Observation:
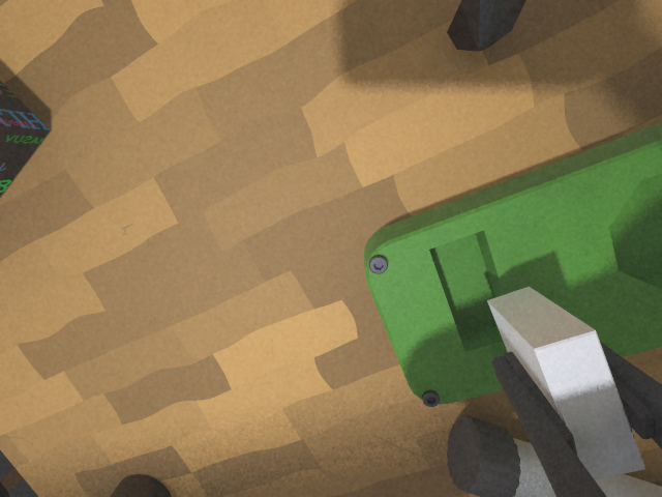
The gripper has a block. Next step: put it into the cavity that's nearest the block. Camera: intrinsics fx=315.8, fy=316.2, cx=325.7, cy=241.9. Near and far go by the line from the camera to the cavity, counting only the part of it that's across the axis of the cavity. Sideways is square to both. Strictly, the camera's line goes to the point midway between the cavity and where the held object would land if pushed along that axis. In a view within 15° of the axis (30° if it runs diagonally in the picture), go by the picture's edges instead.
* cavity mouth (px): [474, 294]
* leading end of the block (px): [526, 342]
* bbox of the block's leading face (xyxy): [486, 285, 566, 396]
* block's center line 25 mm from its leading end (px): [581, 399]
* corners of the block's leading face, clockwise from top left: [486, 300], [528, 285], [566, 385], [524, 396]
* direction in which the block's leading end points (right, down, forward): [0.15, -0.18, 0.97]
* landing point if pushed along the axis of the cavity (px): [513, 329]
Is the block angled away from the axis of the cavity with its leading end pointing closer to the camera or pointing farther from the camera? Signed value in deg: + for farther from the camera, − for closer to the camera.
+6
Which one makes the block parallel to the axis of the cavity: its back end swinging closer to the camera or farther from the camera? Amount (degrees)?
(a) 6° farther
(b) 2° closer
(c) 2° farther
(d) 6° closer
a
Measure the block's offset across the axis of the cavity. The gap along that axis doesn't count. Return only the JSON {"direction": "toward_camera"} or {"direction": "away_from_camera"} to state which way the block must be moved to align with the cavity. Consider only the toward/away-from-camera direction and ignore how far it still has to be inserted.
{"direction": "toward_camera"}
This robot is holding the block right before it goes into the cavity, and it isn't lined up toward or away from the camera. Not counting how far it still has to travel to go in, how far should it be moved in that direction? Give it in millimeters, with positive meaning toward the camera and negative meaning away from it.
+17 mm
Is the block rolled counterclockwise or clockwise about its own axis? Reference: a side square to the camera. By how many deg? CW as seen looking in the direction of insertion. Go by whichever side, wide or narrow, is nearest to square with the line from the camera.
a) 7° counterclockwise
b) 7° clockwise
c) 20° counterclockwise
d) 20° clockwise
d
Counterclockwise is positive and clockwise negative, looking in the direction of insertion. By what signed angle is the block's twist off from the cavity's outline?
+2°
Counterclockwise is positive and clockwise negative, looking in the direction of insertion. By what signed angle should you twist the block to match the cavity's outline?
-2°
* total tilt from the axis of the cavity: 6°
